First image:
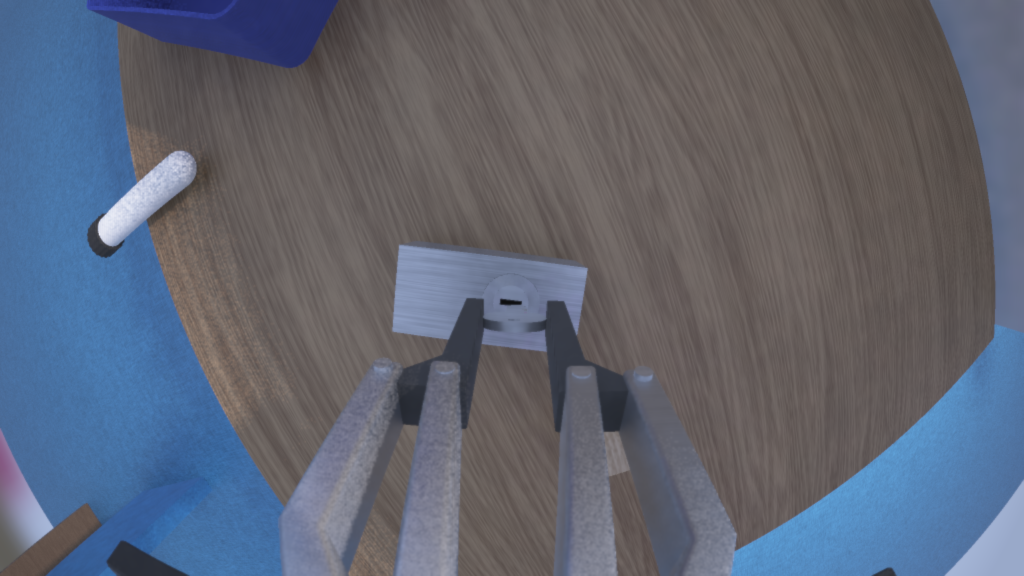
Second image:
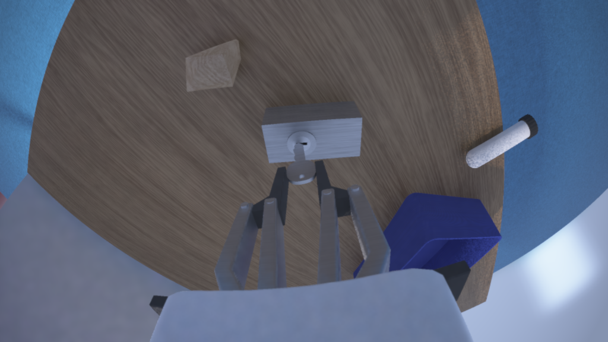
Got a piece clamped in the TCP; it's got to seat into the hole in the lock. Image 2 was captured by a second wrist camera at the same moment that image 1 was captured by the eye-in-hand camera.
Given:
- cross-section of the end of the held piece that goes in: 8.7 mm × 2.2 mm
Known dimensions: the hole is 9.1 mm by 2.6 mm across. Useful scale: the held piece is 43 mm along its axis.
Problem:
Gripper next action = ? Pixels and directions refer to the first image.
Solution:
Swing the piece's back end 4° to the right and 4° toward the bottom of the picture, pivoting on its tip. Turn it 6° clockwise, as seen from its back end. Shift the piece 3 mm to the left and 2 mm toward the top of the picture. Then push it straight in.
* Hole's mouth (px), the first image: (510, 302)
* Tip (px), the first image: (518, 307)
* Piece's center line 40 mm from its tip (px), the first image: (513, 325)
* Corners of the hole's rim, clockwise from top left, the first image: (500, 298), (522, 301), (521, 307), (499, 304)
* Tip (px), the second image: (297, 144)
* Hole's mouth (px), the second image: (301, 144)
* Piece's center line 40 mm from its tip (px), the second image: (302, 179)
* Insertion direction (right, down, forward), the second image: [-0.02, -0.64, 0.77]
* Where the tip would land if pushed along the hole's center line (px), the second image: (297, 143)
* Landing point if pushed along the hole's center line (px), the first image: (518, 306)
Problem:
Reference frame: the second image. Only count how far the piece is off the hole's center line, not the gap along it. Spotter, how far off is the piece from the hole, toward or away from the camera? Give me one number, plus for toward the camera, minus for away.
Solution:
+1 mm
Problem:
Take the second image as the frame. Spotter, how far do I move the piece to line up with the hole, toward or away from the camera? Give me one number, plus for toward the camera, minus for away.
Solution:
-1 mm
